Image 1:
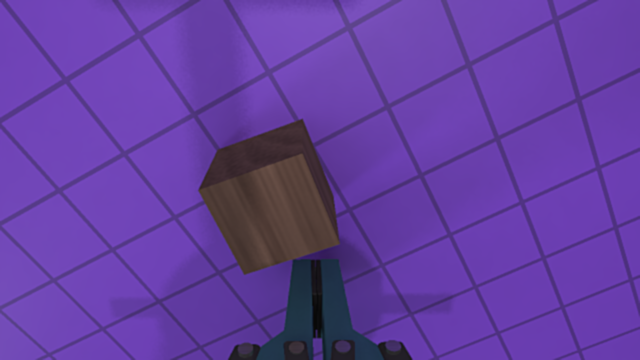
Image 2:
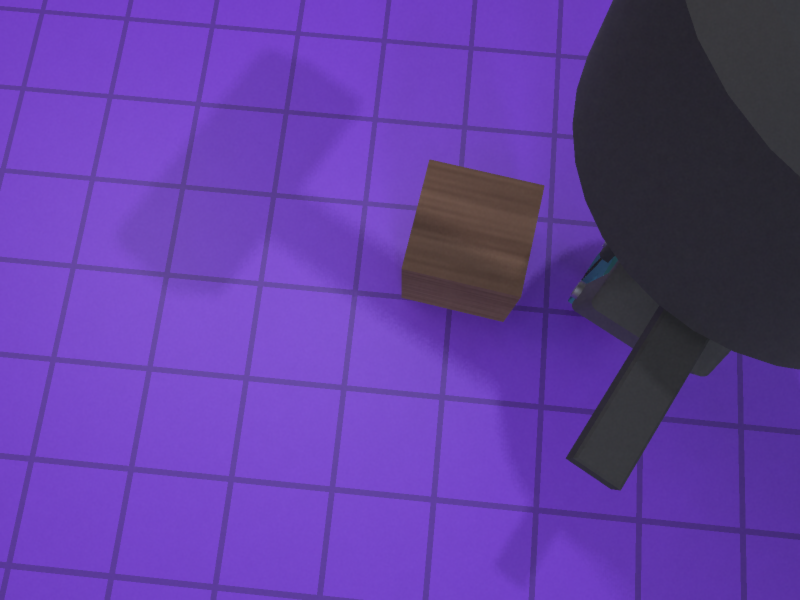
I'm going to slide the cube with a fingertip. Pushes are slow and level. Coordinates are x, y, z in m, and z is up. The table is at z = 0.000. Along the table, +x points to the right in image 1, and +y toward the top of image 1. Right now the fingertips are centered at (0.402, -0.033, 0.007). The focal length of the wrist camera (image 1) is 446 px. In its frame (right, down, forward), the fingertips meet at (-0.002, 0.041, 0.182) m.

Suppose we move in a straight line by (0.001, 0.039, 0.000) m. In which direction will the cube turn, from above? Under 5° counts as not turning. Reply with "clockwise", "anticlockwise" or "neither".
anticlockwise

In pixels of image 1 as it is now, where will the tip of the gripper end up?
(318, 196)

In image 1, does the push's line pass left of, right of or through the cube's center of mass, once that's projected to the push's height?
Right of it

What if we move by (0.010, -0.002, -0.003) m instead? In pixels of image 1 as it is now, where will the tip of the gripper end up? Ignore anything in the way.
(339, 280)
